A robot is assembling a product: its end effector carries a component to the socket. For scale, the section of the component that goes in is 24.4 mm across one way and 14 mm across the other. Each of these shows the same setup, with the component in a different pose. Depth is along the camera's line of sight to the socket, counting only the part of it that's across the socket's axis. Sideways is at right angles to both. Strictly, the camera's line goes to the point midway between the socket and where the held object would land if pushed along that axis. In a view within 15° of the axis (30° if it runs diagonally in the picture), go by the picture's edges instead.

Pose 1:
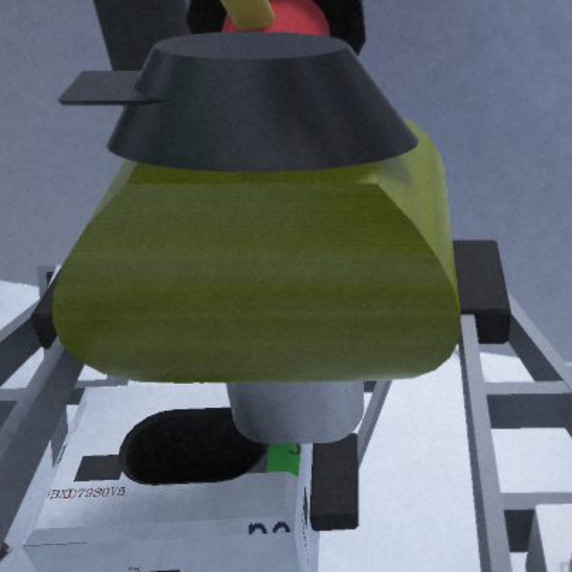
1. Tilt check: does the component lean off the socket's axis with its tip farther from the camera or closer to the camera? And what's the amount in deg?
0.0°
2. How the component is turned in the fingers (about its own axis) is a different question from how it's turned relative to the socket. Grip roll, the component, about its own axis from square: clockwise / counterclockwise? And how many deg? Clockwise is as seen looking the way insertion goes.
0.0°
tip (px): (299,414)
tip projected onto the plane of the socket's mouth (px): (300,416)
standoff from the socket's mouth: 0.7 mm

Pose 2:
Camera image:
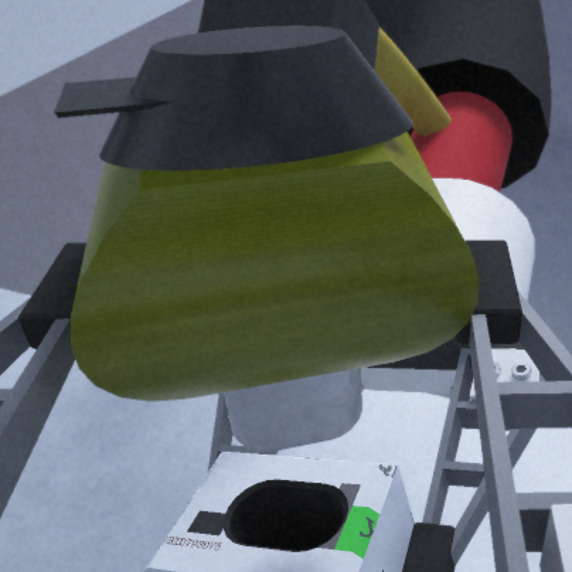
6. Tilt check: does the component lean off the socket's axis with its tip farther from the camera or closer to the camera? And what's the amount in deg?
11.1° farther
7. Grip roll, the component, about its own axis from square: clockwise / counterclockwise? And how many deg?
12.9° counterclockwise
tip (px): (298,417)
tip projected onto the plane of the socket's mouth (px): (328,502)
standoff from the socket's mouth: 23.1 mm

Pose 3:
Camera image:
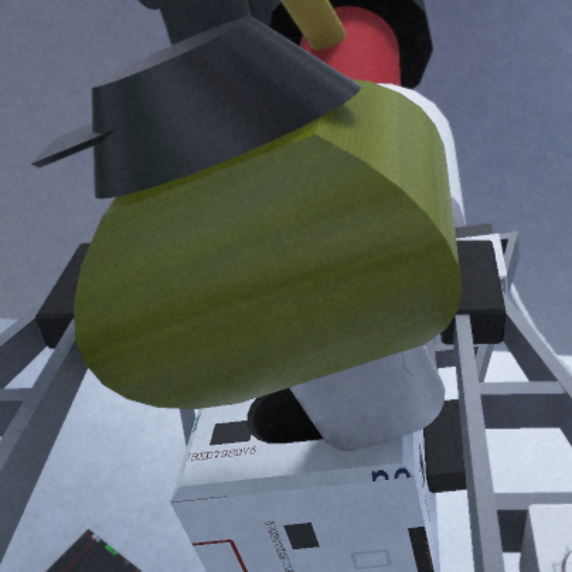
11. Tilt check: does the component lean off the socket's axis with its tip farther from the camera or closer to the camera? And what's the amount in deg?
5.9° closer
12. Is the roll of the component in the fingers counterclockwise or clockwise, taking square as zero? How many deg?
0.7° clockwise
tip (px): (385,413)
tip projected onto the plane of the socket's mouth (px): (387,424)
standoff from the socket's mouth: 3.0 mm

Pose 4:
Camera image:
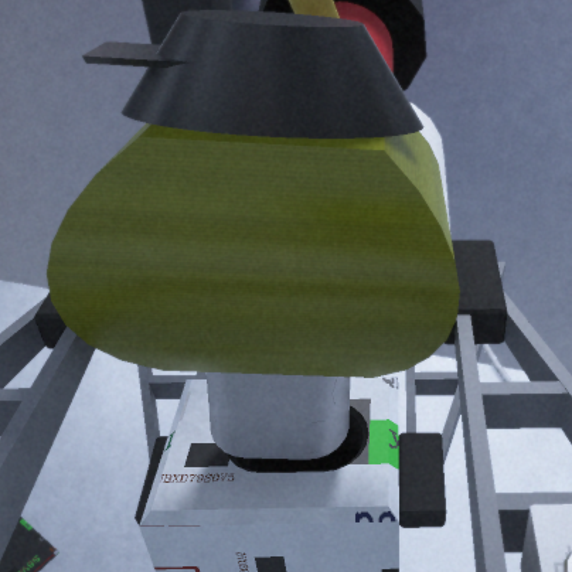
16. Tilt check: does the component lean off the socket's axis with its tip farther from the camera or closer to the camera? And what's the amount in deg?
7.5° closer
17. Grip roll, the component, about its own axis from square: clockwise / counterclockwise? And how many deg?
0.3° counterclockwise
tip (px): (280,431)
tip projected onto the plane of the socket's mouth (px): (283,447)
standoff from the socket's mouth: 4.5 mm

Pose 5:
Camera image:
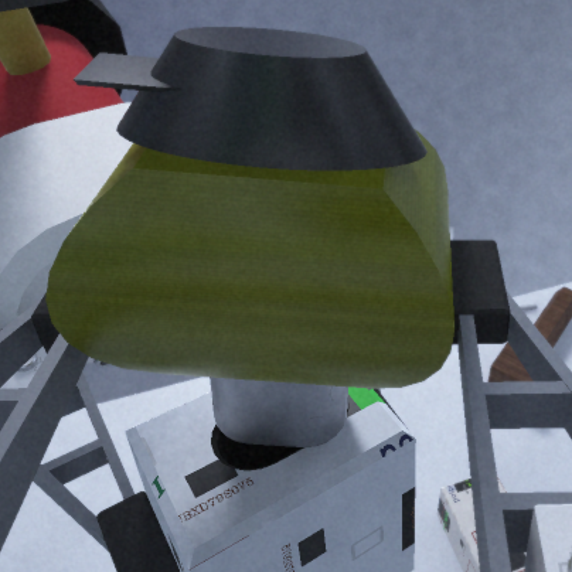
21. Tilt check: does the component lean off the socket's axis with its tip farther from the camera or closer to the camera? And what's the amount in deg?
1.7° farther
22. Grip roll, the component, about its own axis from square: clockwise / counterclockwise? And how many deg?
2.1° clockwise
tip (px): (281,416)
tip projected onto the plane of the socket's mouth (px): (281,420)
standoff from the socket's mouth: 1.1 mm

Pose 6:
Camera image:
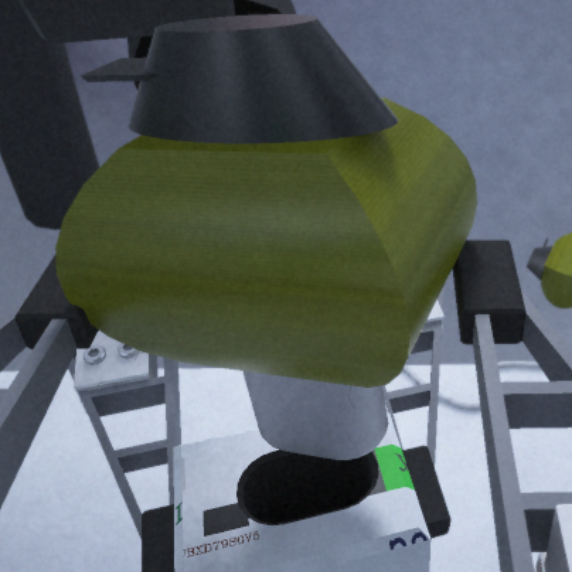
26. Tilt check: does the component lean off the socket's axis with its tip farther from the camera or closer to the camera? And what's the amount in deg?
8.0° closer
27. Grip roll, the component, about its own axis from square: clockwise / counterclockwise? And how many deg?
19.3° clockwise
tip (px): (324,428)
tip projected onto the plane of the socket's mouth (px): (328,469)
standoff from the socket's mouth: 11.9 mm

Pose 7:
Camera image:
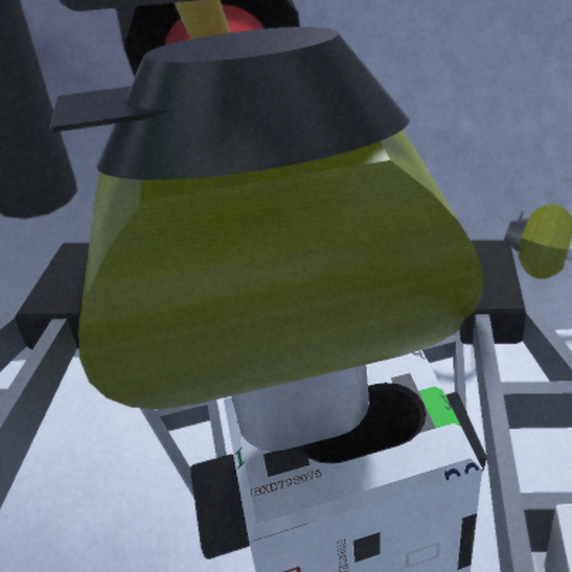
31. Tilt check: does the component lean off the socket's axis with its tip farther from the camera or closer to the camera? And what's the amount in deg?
0.0°
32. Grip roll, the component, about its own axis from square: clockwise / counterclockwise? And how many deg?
15.3° counterclockwise
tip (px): (305,414)
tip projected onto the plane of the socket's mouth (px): (308,435)
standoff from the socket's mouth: 6.2 mm

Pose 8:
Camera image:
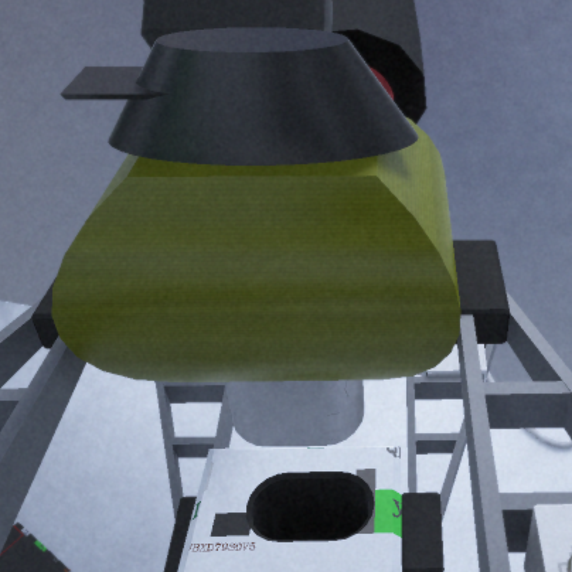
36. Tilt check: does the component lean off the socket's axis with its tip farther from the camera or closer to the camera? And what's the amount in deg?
0.0°
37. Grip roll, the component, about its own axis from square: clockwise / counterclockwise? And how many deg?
0.0°
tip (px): (299,417)
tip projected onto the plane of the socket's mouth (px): (310,505)
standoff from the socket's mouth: 27.6 mm
